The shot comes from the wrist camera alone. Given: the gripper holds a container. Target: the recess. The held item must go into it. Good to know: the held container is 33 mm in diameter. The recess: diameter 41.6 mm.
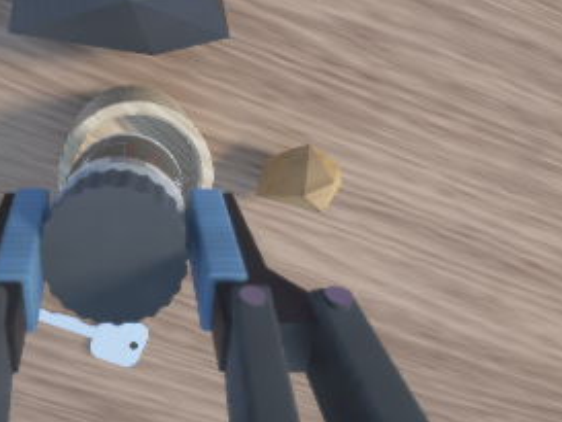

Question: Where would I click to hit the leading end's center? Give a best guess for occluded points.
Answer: (126, 185)

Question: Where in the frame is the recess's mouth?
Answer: (135, 178)

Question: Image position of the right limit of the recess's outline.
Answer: (199, 172)

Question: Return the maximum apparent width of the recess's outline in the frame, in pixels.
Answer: 127 px

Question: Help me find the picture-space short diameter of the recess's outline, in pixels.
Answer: 121 px

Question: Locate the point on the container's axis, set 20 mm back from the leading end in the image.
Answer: (121, 209)

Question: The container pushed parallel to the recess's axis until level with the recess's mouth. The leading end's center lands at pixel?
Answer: (125, 171)

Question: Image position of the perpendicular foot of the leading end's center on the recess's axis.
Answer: (137, 193)

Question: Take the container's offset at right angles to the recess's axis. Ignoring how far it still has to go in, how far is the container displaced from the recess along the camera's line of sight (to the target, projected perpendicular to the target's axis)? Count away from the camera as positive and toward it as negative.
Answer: -2.7 mm

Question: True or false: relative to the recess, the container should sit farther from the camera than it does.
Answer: True

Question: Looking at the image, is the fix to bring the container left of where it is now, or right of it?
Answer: The fix is to bring it right.

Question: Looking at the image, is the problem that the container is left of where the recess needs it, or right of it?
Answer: It's left of it.

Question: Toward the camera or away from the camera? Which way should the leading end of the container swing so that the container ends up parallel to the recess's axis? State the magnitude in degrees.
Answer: Toward, 1°
